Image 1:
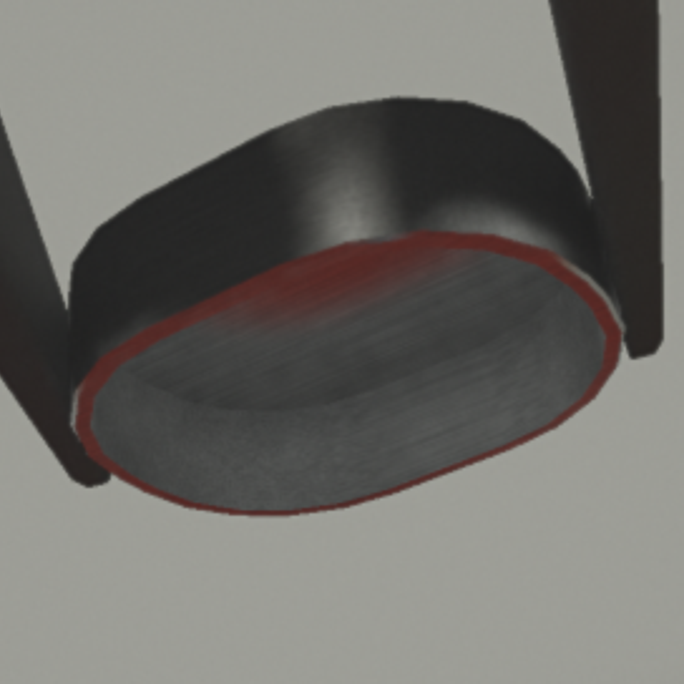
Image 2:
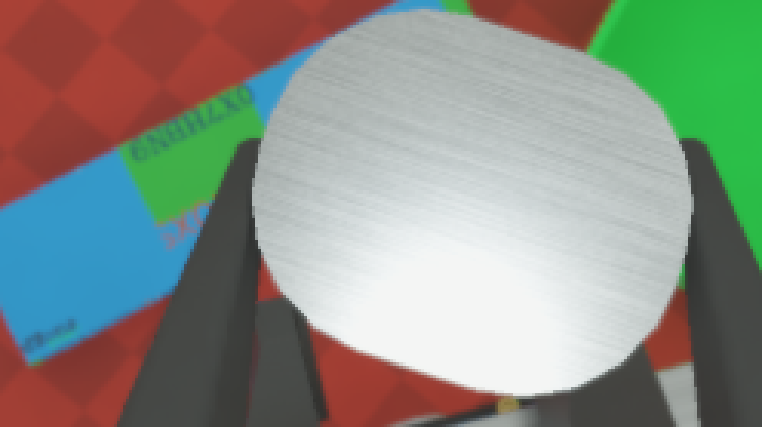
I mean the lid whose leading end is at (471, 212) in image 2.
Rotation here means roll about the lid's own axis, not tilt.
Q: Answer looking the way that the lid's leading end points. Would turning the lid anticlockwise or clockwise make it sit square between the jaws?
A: anticlockwise
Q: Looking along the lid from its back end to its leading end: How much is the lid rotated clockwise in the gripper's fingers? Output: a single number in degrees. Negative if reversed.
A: 18
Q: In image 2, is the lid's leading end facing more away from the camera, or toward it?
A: away
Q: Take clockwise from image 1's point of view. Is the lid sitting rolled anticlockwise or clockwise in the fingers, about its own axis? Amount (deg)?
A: 18° anticlockwise
